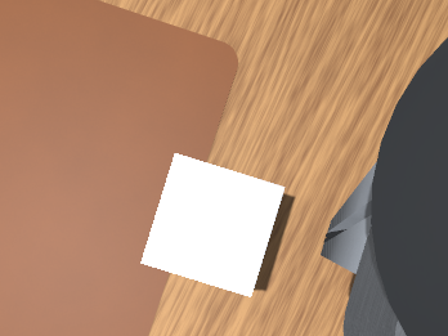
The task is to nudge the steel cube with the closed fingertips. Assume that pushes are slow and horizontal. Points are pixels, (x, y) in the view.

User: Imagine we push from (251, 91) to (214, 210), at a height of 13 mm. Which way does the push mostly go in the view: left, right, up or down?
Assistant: down

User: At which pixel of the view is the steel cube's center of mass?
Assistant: (210, 228)

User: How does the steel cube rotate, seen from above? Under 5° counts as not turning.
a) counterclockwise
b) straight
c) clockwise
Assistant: b
